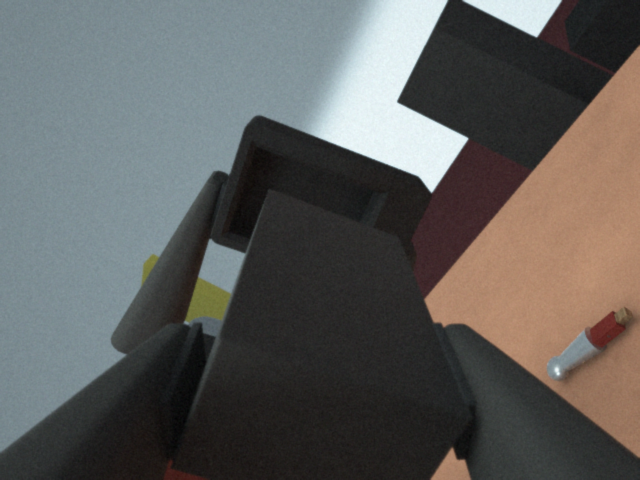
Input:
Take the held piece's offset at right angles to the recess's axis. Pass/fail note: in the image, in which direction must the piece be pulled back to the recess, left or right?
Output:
Left
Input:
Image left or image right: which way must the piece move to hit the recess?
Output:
Image left
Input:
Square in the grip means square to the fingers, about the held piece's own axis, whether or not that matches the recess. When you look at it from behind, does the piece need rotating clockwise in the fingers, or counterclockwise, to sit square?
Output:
counterclockwise
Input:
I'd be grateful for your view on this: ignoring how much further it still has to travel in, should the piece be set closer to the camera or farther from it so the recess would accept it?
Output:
closer
